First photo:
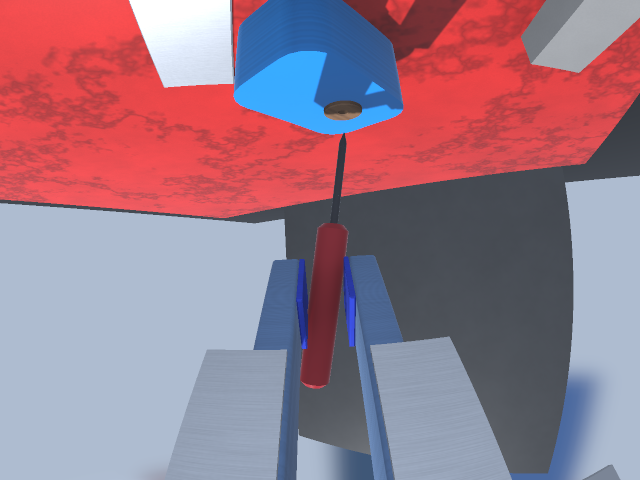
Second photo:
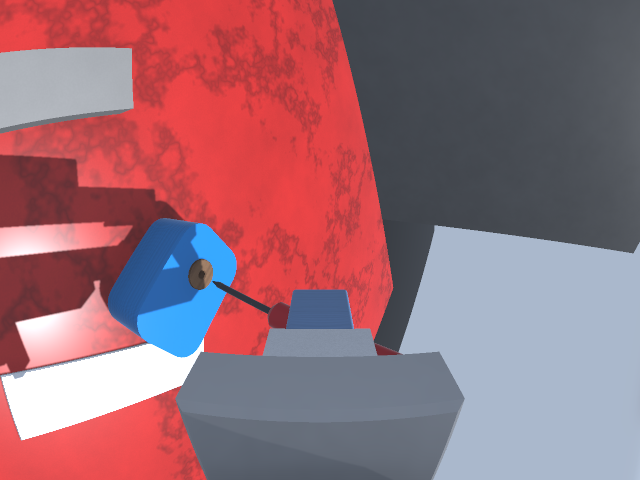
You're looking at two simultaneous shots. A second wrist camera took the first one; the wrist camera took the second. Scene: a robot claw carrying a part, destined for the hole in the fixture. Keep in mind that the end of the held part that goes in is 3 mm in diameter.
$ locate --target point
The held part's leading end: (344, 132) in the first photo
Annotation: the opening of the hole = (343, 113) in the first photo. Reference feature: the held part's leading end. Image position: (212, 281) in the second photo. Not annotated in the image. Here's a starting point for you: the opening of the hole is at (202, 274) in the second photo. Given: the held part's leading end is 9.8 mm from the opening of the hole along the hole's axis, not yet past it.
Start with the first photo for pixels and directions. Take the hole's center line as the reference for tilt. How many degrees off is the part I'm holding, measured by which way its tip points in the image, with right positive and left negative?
10°

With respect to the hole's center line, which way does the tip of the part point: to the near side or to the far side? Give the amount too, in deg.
1° to the far side

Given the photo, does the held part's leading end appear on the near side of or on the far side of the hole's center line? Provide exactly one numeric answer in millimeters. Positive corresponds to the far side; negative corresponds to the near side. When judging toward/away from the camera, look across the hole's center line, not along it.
-2.2

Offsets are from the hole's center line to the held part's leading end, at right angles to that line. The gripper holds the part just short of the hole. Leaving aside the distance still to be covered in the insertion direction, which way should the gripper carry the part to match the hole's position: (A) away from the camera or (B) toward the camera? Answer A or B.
A
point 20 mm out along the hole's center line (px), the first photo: (346, 158)
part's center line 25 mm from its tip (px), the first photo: (337, 194)
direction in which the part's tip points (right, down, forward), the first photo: [0.12, -0.99, 0.06]
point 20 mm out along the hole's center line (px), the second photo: (230, 283)
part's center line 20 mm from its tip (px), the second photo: (243, 297)
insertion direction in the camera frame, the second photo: [-0.88, -0.13, 0.47]
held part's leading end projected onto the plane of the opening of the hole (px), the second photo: (199, 277)
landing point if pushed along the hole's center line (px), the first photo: (342, 110)

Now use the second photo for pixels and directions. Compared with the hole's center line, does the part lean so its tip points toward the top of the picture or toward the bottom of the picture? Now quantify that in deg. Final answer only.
9° up
